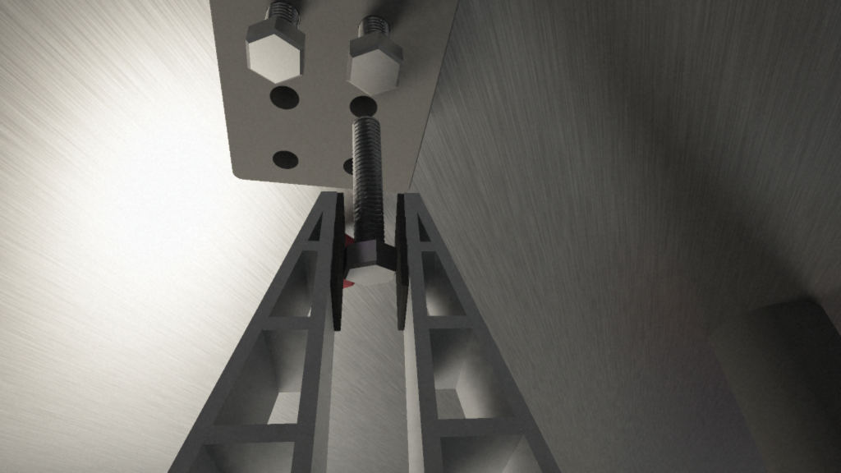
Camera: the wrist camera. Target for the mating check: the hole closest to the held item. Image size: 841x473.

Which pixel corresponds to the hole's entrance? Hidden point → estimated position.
(363, 107)
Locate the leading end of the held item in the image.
(366, 124)
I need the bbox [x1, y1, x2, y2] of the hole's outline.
[349, 95, 377, 118]
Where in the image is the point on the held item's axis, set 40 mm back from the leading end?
(369, 249)
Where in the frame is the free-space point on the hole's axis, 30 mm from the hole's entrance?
(363, 181)
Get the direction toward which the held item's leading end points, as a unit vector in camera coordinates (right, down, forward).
[-0.07, -0.88, 0.47]
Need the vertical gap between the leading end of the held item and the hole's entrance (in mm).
7.9 mm
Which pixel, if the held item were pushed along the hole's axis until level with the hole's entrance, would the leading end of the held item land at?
(366, 107)
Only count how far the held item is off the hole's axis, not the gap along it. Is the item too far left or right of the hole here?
right
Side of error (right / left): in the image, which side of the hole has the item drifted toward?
Right
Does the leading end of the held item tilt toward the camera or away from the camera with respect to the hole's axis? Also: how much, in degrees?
toward, 9°
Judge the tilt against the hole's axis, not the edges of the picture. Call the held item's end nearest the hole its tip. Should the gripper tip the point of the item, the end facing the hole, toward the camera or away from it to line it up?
Away from it
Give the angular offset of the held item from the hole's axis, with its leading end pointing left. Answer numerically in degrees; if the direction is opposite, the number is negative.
1
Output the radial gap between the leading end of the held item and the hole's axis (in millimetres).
0.9 mm
